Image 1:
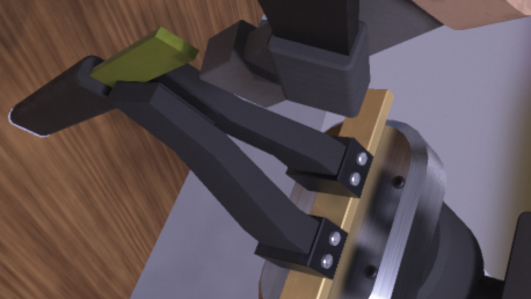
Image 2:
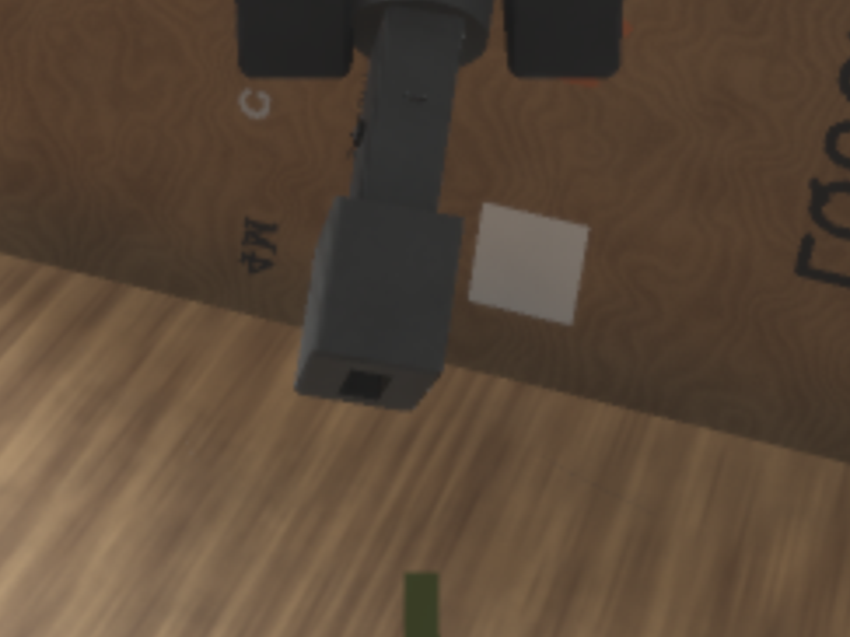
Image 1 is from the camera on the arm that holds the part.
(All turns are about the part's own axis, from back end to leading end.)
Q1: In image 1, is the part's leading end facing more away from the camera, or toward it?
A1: away

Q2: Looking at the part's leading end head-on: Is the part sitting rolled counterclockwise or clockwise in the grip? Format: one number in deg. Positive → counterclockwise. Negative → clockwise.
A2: -8

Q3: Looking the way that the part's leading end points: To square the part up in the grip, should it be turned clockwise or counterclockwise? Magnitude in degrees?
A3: clockwise, 8 deg

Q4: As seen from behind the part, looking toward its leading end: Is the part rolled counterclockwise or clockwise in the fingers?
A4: counterclockwise

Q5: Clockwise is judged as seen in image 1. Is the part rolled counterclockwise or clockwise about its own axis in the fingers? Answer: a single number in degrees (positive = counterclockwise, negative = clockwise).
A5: 8
